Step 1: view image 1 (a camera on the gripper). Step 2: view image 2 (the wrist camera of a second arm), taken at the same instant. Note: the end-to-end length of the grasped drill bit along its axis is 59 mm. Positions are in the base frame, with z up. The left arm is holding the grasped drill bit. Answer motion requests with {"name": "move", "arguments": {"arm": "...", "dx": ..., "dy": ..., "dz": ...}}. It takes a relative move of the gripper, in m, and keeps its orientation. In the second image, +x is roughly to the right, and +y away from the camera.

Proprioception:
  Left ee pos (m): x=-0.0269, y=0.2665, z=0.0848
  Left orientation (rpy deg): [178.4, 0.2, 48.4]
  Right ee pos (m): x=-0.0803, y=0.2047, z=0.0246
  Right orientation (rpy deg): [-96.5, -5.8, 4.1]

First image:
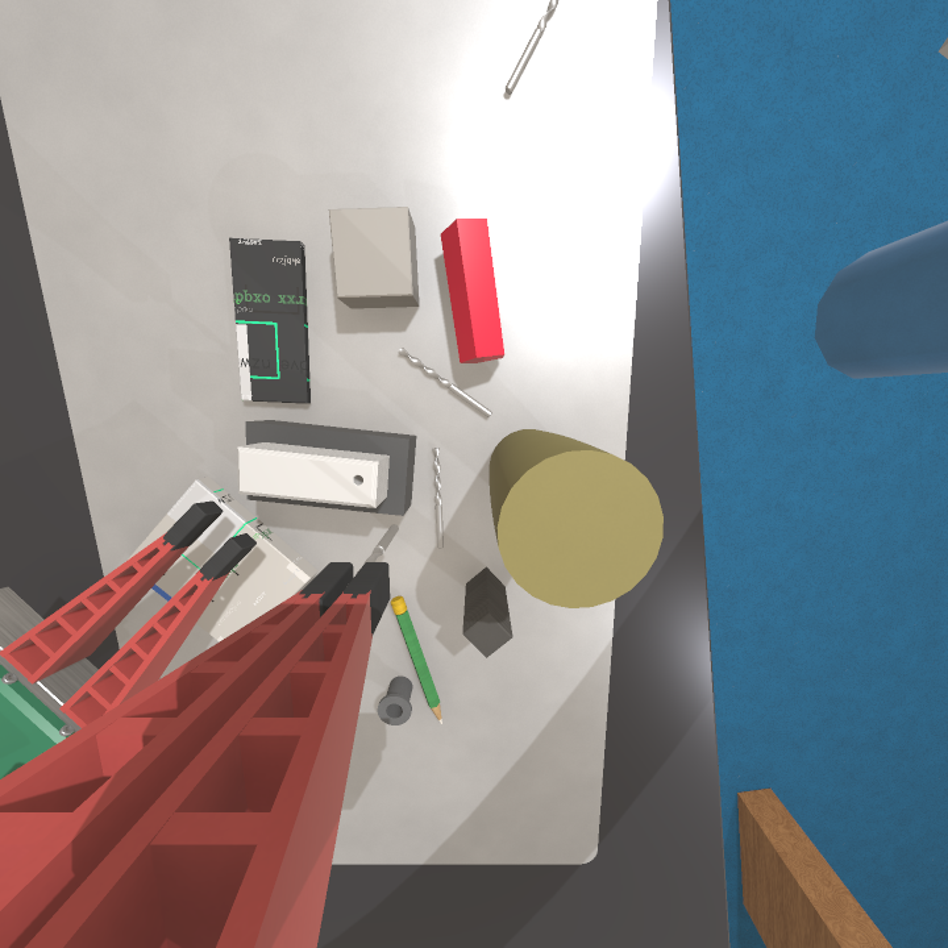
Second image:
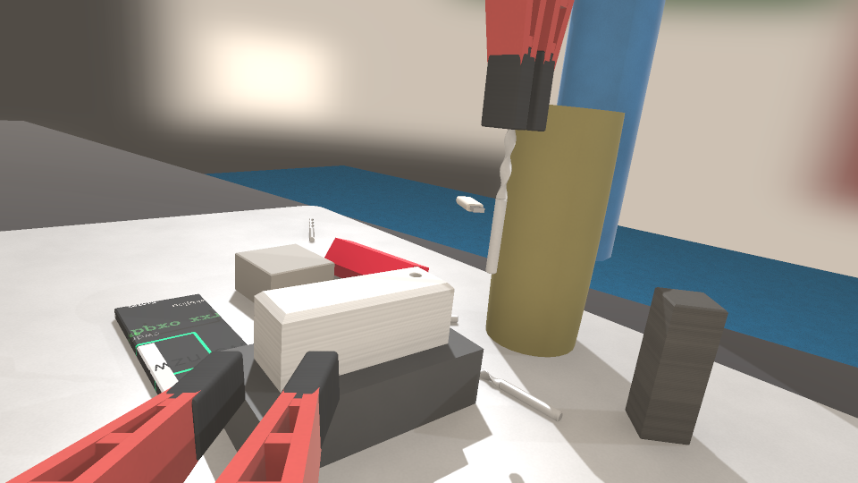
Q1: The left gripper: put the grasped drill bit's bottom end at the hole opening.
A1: {"name": "move", "arguments": {"arm": "left", "dx": -0.0263, "dy": 0.0014, "dz": -0.0048}}
